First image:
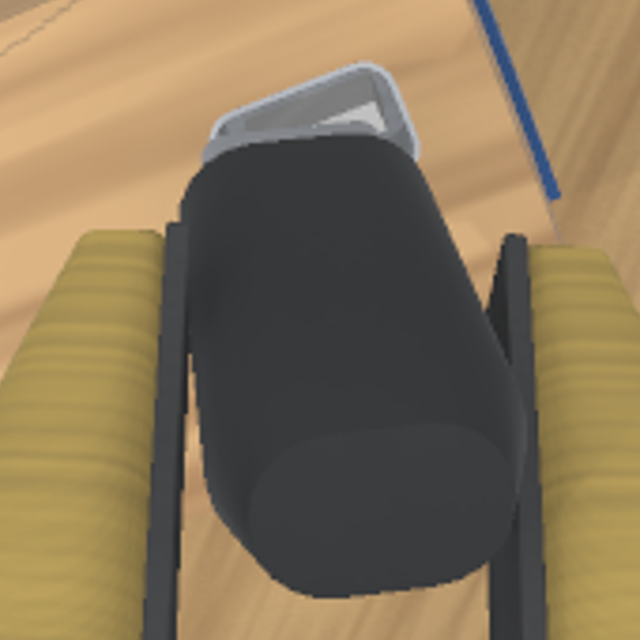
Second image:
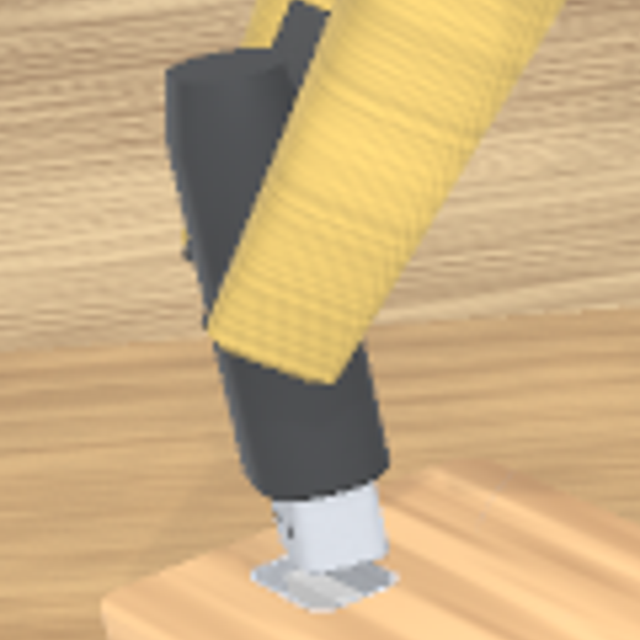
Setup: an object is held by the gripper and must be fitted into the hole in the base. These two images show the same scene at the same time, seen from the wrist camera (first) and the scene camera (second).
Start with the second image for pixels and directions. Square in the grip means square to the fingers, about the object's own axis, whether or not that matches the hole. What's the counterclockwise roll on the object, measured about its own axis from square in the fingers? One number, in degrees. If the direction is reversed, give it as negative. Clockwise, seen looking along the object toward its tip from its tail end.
7

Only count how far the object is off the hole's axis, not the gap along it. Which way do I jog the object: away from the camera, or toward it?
away

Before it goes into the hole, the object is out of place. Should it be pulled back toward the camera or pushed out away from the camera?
Pushed out

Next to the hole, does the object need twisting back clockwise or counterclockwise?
counterclockwise

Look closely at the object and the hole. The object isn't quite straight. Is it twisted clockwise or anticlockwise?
clockwise

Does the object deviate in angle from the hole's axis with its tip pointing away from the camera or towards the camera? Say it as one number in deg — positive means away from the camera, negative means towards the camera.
-5

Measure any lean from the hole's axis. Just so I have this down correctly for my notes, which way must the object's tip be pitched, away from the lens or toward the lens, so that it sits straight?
Away

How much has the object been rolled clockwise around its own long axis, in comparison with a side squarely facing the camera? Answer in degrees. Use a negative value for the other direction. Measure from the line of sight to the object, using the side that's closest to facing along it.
-9

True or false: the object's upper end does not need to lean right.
false

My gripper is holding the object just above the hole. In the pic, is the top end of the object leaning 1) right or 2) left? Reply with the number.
2
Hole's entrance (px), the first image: (315, 145)
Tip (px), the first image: (294, 180)
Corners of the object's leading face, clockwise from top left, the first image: (198, 136), (380, 117), (386, 222), (209, 242)
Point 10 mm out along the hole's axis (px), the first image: (318, 200)
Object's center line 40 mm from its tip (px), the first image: (371, 468)
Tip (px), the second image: (335, 548)
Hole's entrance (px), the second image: (323, 577)
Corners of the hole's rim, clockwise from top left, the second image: (246, 573), (325, 542), (402, 580), (321, 613)
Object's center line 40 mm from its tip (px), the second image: (236, 114)
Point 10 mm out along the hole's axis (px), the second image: (303, 476)
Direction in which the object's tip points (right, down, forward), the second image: [0.13, 0.91, 0.39]
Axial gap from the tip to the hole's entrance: 3 mm
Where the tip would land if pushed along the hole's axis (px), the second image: (341, 580)
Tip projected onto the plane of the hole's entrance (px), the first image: (293, 163)
